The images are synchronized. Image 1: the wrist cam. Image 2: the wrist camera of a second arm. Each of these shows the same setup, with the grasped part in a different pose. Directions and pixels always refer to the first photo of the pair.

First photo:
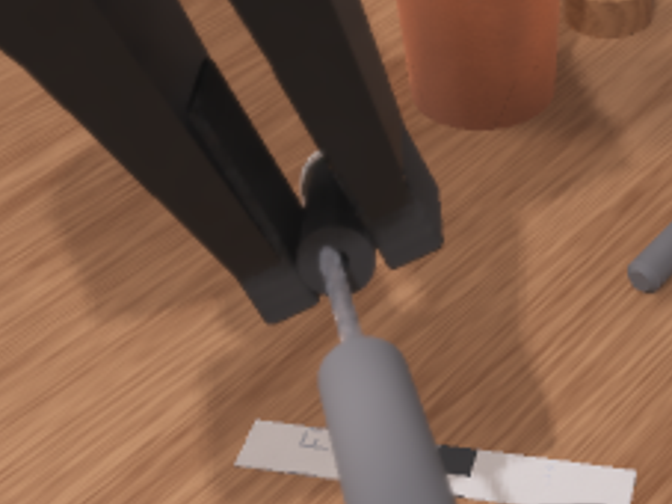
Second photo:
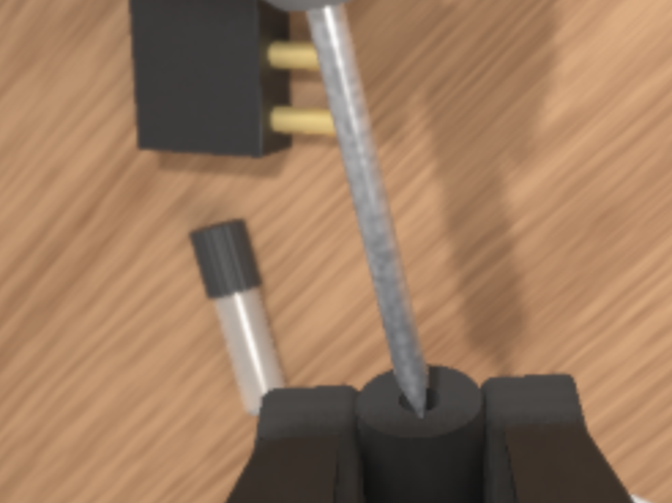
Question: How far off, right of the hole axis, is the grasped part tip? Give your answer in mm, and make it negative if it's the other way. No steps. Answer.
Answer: -1.7
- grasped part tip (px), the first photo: [325, 246]
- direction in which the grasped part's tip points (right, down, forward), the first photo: [-0.26, -0.46, 0.85]
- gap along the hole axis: 0.2 mm

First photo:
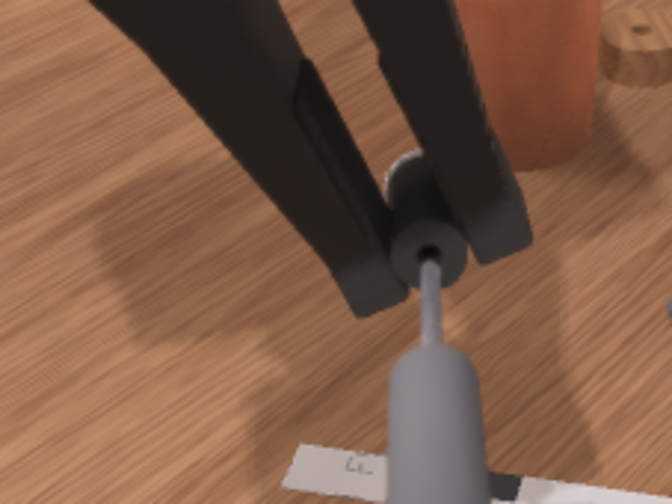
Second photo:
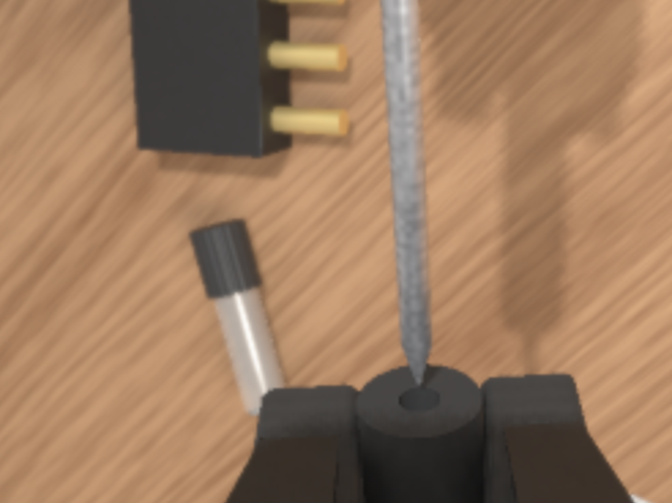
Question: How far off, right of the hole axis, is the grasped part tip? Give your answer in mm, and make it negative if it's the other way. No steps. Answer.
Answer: 0.0
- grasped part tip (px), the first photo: [429, 260]
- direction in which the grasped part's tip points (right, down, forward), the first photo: [-0.10, -0.44, 0.89]
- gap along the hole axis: 1.7 mm

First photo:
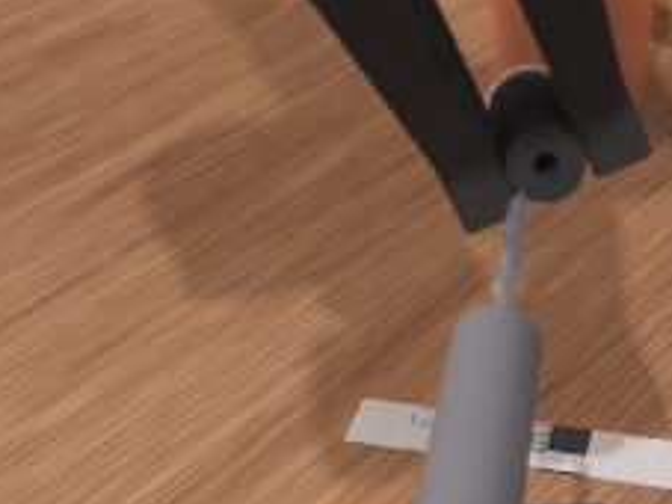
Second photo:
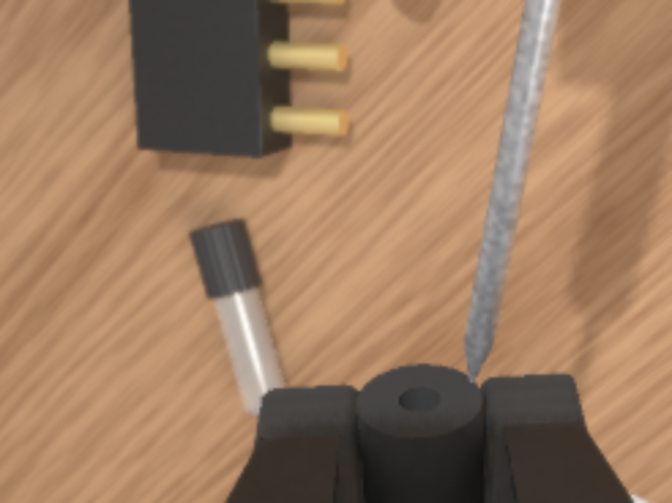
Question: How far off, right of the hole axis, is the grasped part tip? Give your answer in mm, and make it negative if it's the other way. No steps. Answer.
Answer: -4.2
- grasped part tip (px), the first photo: [521, 192]
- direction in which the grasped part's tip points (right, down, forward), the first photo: [0.05, -0.55, 0.83]
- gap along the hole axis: 0.2 mm

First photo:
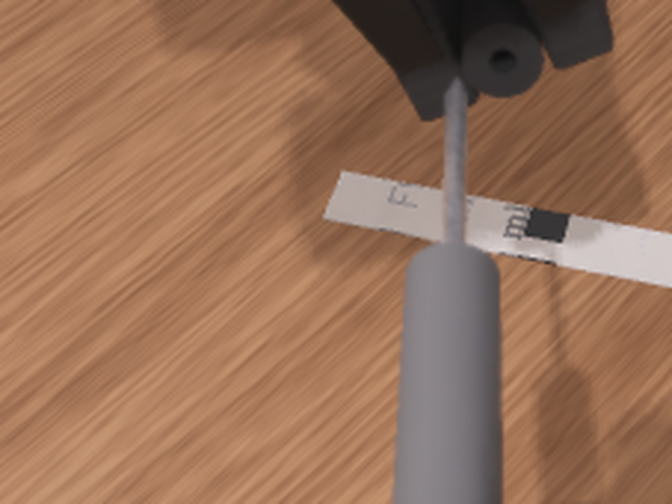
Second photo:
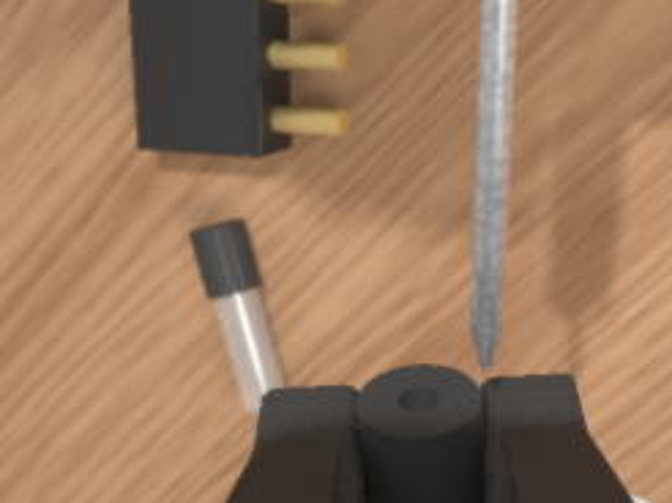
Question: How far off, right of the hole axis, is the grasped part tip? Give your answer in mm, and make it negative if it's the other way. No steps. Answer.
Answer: -6.1
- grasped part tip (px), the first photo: [457, 78]
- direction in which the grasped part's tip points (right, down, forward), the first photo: [-0.04, -0.72, 0.69]
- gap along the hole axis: 4.2 mm

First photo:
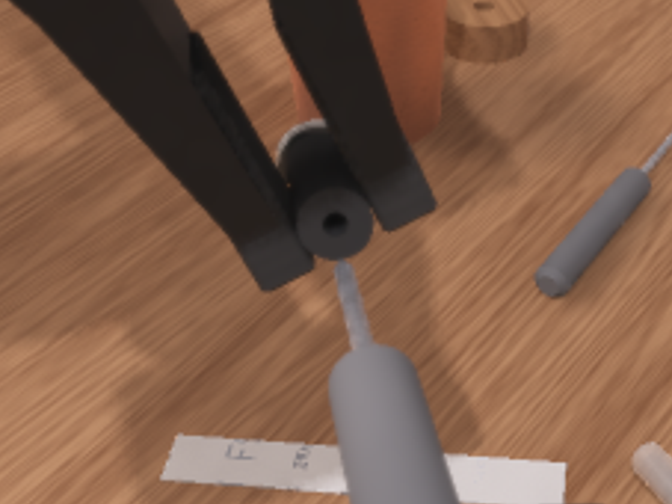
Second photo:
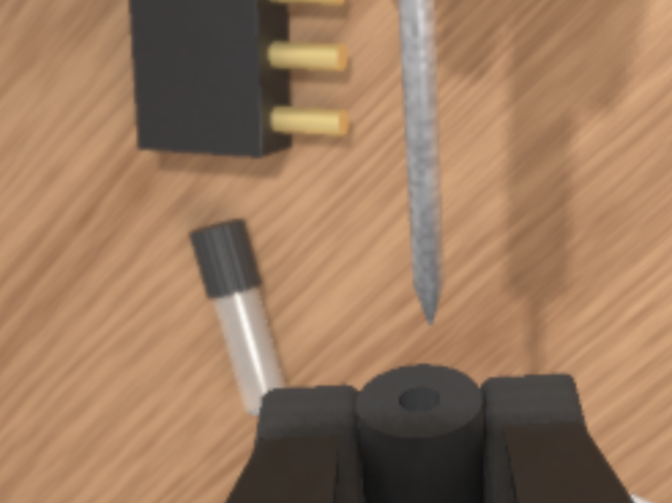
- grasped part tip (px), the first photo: [340, 260]
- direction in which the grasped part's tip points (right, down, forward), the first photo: [-0.23, -0.44, 0.87]
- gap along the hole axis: 5.8 mm
